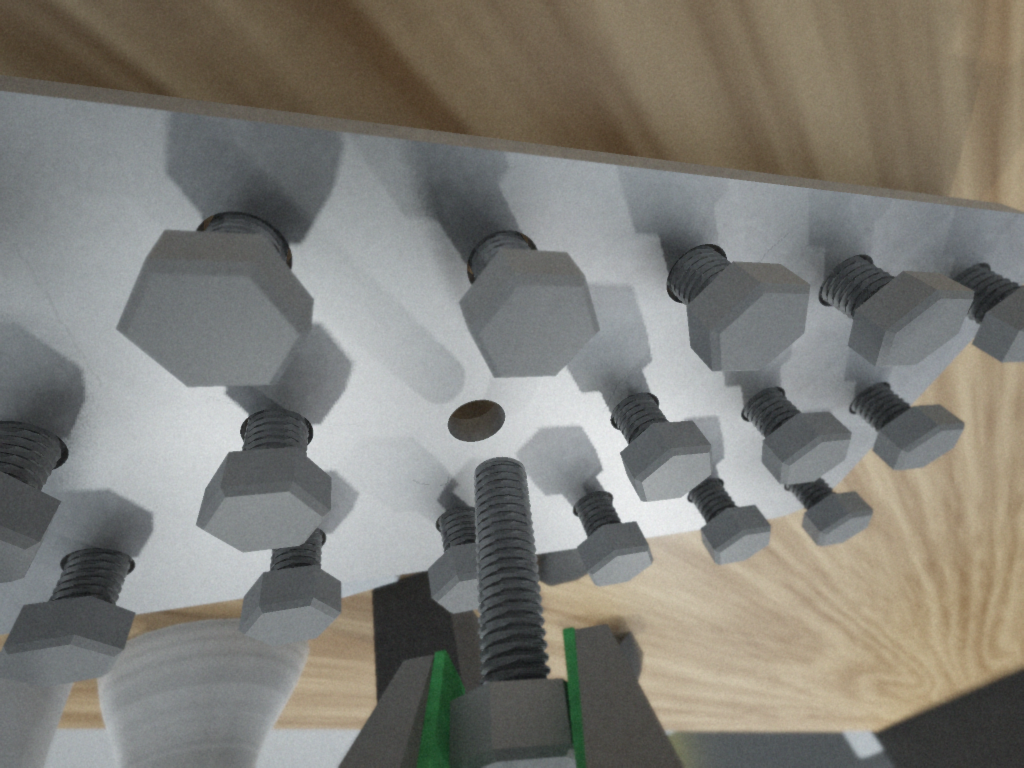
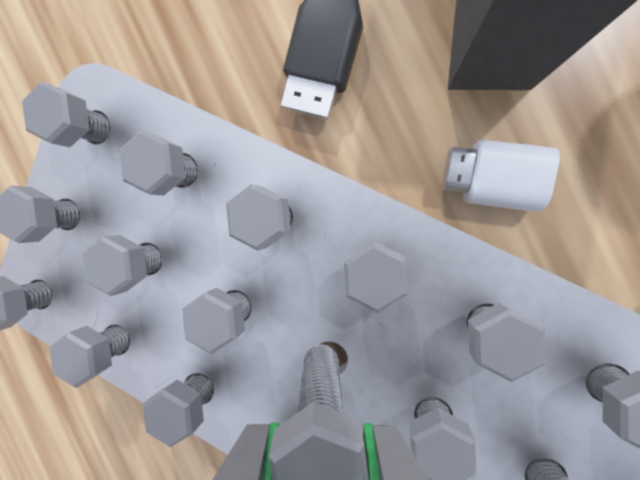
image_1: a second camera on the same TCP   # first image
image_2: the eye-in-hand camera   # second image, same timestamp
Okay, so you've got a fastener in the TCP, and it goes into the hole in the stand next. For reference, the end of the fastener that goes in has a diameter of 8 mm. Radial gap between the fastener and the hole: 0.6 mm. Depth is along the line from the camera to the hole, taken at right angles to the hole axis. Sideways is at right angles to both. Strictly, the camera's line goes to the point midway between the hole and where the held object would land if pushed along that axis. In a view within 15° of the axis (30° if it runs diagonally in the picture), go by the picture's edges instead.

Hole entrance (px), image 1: (476, 421)
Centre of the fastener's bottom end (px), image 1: (499, 471)
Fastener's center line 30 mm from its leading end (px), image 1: (518, 707)
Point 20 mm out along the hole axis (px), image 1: (508, 531)
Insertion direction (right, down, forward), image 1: [-0.25, -0.64, 0.73]
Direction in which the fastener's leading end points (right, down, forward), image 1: [-0.08, -0.69, 0.72]
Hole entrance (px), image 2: (330, 358)
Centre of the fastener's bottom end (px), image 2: (321, 360)
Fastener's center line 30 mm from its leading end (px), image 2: (320, 452)
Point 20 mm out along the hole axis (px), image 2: (314, 401)
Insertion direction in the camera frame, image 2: [0.18, -0.08, 0.98]
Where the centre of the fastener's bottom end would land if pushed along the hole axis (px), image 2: (327, 346)
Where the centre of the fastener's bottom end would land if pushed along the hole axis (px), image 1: (487, 432)
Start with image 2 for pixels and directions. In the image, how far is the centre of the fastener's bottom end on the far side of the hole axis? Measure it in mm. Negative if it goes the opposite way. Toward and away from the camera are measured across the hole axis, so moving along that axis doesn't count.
-3
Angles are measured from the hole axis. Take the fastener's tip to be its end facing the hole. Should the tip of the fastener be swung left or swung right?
It should be swung right.
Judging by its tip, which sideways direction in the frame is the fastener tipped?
Left
